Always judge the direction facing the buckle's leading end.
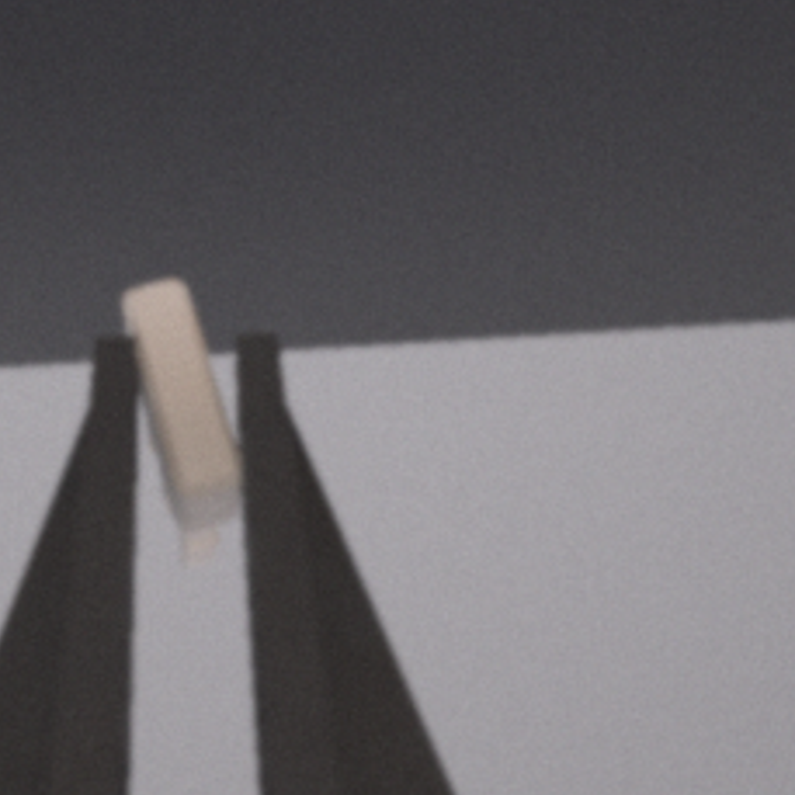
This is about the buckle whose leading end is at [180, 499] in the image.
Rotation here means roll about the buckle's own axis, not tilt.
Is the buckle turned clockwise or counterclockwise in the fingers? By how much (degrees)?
Clockwise, 15.2 deg
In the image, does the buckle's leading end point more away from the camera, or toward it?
Away
